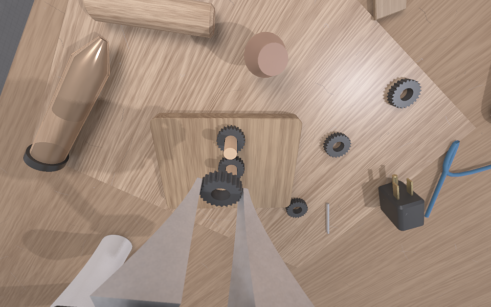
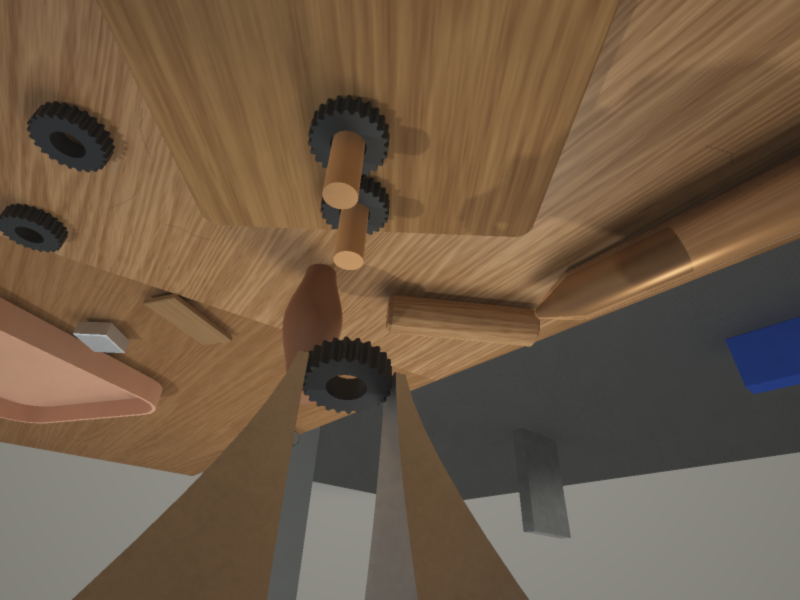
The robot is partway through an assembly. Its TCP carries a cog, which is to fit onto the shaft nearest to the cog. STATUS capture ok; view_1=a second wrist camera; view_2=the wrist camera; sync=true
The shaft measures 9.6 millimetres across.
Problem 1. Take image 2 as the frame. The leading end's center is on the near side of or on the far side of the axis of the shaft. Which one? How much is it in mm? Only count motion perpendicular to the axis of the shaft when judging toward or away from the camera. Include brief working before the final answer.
Image 2: leading end at (348, 366), shaft at (348, 260)
Image 1: leading end at (221, 184), shaft at (230, 153)
Let g be the gap along the axis, d the offset away from image 2's camera, and s the offset to the right in image 2
s ≈ 3.8 mm
In image 2 it looks 28.4 mm out along the axis: 0.78 g + 0.62 d - 0.01 s = 28.4
In image 1 it looks 17.7 mm out along the axis: 0.47 g - 0.88 d - 0.07 s = 17.7
Solving: g = 37.0 mm, d = -0.7 mm
Answer: 0.7 mm to the near side

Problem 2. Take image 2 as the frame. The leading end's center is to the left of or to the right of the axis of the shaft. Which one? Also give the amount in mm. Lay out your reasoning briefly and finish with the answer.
Leading end at (348, 366), shaft at (348, 260)
Gap along the axis ≈ 36.7 mm
Pushed straight on, it lands at (360, 261)
Its miss has a component of 11.9 px right
Scale that way ≈ 3.15 px/mm
Offset = 11.9 / 3.15 = 3.8 mm
Answer: 3.8 mm right

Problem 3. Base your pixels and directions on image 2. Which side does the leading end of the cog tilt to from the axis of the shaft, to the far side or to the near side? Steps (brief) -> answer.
If it were straight, the cog would be seen about 65° from end-on
It's seen about 51° from end-on
Its tail end leans 65 - 51 = 14° to the near side, so its leading end points to the far side
Answer: Far side

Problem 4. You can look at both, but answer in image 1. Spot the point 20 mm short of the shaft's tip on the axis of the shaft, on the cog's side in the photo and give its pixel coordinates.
(229, 168)

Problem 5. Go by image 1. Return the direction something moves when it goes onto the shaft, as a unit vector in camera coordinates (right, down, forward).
[-0.04, -0.47, 0.88]

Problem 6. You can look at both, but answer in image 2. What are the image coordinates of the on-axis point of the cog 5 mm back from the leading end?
(347, 381)

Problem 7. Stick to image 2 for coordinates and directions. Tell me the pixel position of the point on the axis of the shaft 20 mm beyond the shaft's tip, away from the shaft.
(341, 313)

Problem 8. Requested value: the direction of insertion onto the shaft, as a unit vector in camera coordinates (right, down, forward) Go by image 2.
[0.04, -0.83, 0.56]

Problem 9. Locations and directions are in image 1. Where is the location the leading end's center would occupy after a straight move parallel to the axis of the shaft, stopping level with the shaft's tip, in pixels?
(224, 153)
